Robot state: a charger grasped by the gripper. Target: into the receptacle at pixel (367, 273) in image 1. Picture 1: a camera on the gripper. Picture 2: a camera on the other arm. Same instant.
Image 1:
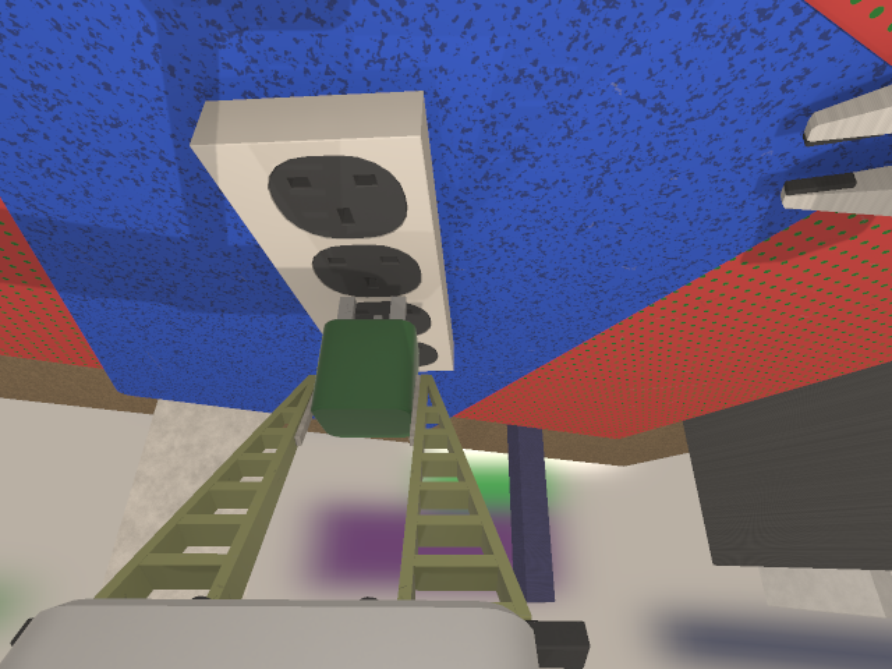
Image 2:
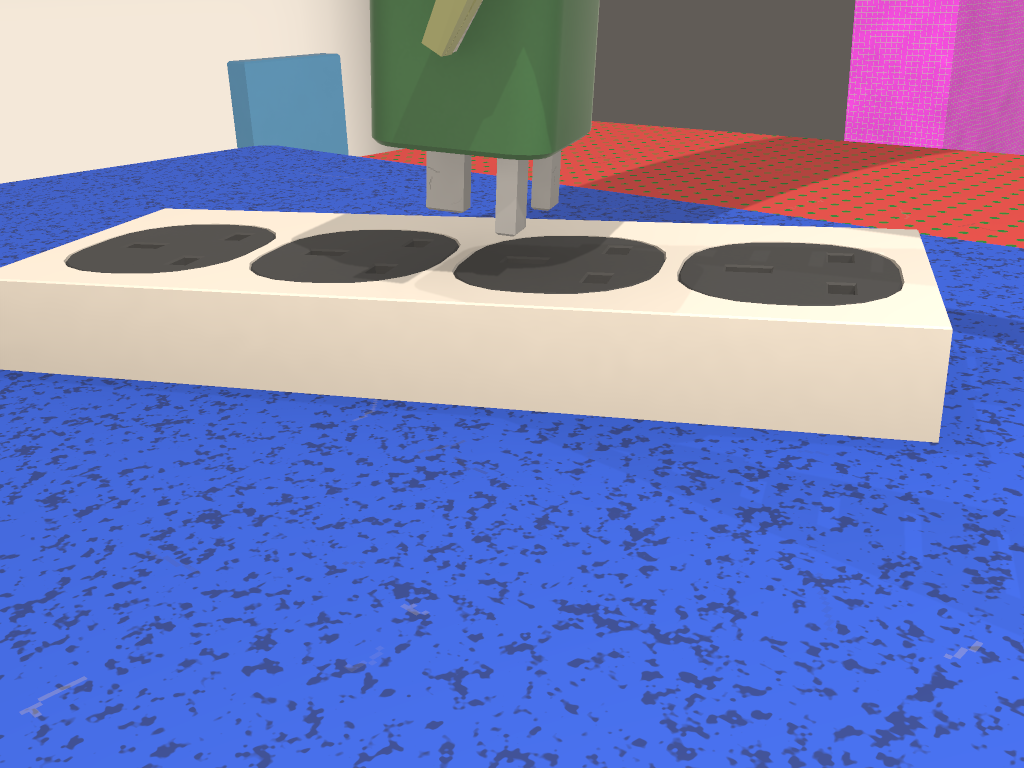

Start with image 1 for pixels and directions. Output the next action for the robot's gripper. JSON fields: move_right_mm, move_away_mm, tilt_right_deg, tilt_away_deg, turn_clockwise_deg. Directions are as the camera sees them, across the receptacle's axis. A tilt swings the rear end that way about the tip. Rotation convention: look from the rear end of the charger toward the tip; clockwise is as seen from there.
{"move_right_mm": -5.5, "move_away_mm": -14.5, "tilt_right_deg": 0, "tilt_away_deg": 5, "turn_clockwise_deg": -3}
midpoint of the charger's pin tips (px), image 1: (376, 310)
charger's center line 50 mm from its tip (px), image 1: (366, 416)
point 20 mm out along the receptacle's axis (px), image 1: (363, 314)
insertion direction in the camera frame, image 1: [0.02, -0.90, 0.43]
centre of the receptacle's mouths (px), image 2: (560, 261)
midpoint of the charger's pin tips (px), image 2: (483, 213)
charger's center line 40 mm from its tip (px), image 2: (488, 1)
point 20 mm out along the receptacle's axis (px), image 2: (559, 160)
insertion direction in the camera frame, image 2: [0.03, 0.93, 0.36]
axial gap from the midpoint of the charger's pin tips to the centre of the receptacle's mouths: 9.6 mm
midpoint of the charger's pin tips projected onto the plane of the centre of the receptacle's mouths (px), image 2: (485, 260)
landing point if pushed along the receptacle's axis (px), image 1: (378, 292)
